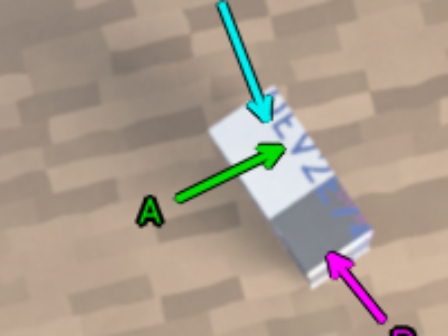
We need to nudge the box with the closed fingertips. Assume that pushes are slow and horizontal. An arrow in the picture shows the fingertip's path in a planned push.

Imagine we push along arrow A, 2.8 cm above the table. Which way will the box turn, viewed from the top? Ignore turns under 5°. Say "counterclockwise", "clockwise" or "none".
clockwise
